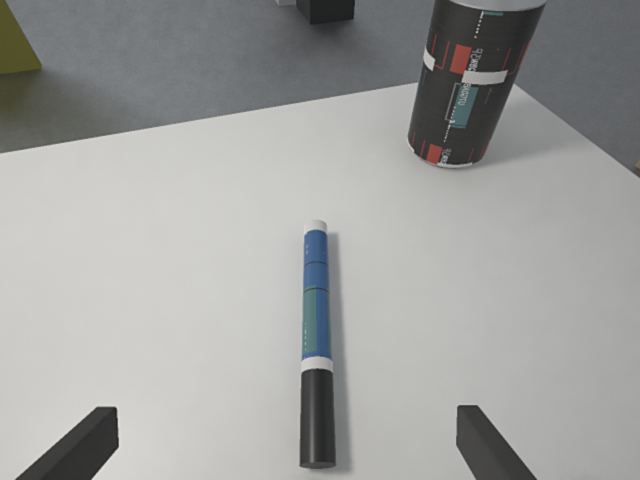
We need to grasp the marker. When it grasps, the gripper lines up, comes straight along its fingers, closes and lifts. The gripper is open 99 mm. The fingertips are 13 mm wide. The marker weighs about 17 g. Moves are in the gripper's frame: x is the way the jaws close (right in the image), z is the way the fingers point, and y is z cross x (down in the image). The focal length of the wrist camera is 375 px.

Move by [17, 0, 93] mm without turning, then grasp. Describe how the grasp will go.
It's held firmly, and lifts cleanly.

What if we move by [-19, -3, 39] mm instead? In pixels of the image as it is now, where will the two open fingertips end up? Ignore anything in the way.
[125, 361] and [373, 360]

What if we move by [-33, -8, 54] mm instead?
[111, 337] and [336, 336]
